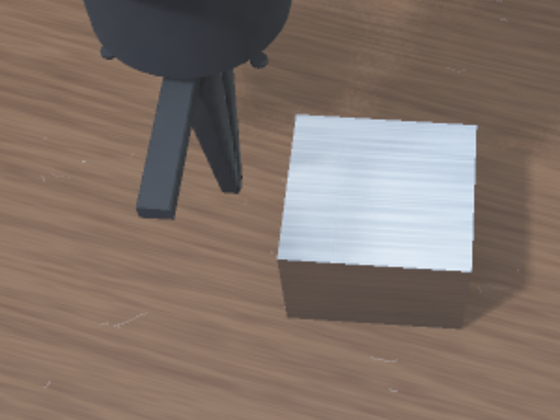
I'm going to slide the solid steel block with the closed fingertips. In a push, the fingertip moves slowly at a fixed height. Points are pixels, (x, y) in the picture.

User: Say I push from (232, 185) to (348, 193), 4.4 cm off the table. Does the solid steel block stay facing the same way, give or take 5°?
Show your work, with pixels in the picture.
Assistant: In the picture, it goes mostly right.
The center of mass is at (380, 223). Projected to the push's height, it's at (380, 195).
The push's line passes through the center of mass.
Pushing right, through the center of mass, slides it with almost no turn.
Answer: Yes
